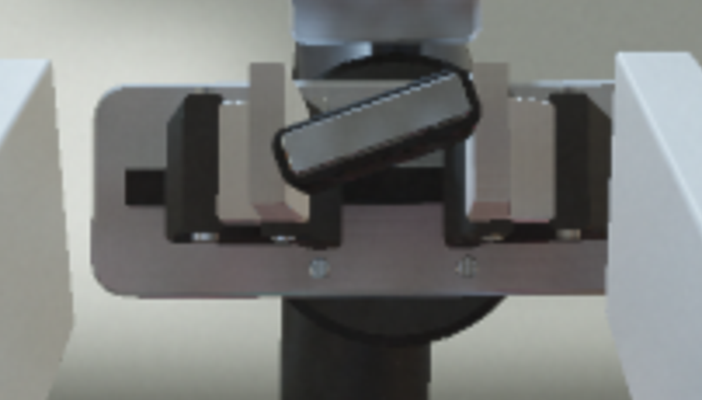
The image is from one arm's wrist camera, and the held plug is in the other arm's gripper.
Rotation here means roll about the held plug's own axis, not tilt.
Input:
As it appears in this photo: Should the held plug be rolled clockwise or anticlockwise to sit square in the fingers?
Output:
clockwise
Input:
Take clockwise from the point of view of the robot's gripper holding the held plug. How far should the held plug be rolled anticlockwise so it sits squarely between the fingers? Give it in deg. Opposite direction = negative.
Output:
+19
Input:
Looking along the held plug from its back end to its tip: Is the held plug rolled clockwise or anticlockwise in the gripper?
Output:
clockwise
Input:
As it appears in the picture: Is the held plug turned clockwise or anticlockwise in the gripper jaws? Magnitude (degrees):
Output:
19 deg anticlockwise
